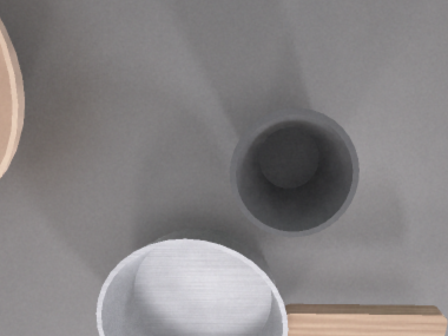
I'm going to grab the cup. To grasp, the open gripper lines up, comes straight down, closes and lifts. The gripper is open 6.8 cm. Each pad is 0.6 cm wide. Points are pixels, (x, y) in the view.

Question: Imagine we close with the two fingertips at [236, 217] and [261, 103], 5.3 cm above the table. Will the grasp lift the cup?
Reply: No.
